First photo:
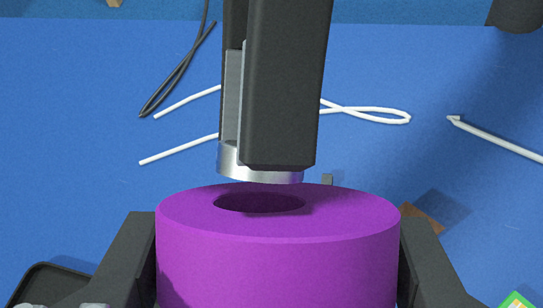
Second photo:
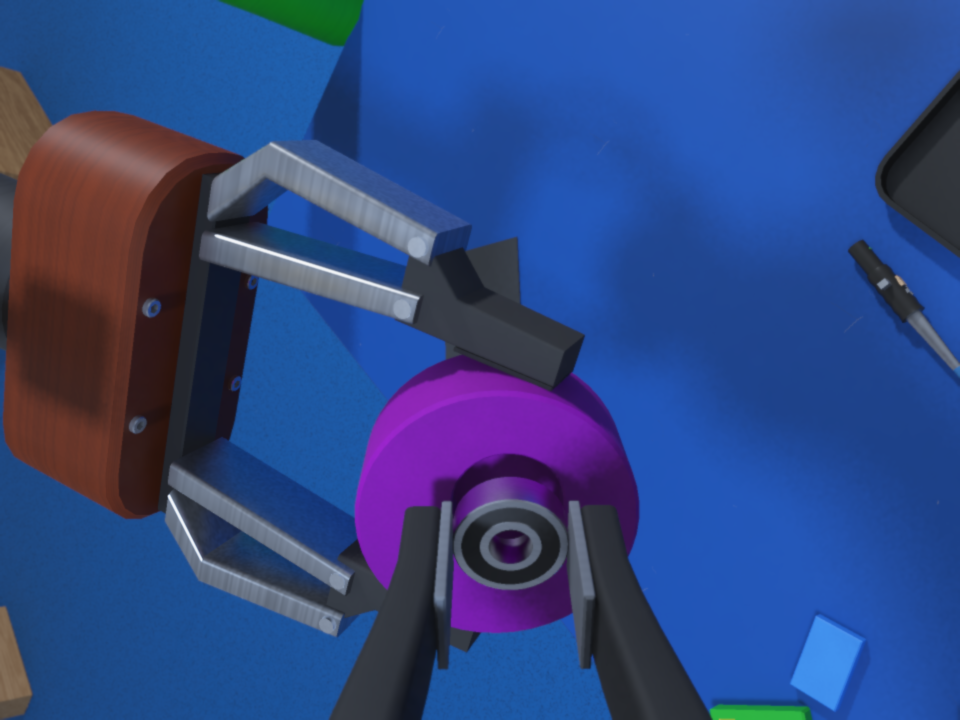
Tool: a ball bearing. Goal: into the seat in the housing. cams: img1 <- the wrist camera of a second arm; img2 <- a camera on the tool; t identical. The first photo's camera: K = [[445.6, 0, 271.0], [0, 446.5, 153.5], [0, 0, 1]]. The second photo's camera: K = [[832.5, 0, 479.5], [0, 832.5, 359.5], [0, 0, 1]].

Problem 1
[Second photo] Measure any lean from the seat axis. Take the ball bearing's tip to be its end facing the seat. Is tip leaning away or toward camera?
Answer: toward

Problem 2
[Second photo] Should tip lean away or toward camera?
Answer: away

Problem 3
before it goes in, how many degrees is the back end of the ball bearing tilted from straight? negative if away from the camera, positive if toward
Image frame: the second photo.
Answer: -6°

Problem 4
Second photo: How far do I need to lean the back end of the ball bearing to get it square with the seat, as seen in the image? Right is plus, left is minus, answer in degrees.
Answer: 2°

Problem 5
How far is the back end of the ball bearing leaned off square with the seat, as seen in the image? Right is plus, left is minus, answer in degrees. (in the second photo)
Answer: -2°

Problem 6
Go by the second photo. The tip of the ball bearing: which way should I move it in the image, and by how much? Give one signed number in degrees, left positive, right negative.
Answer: 2°
